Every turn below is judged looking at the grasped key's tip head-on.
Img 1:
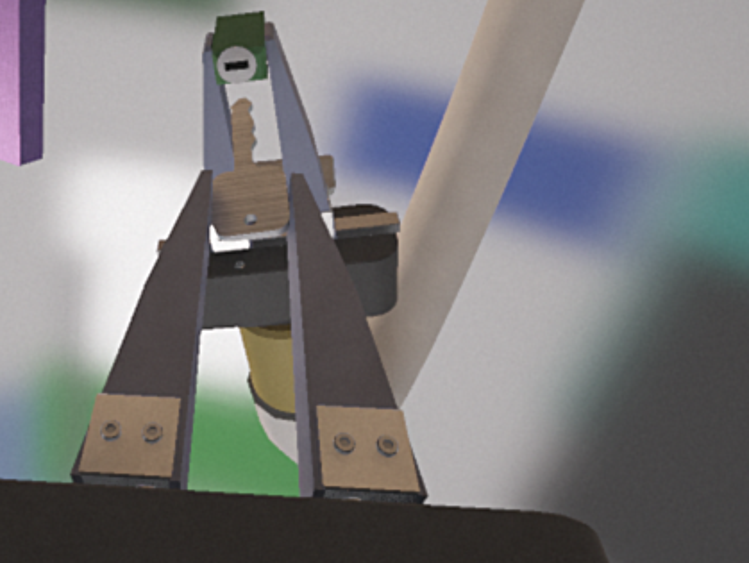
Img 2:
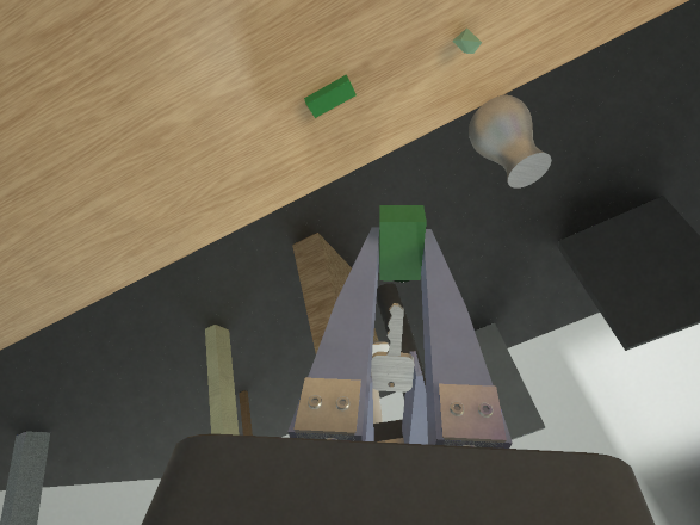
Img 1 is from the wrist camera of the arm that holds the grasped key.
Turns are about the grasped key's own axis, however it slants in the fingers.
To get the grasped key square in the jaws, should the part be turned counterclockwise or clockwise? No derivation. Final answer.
Counterclockwise
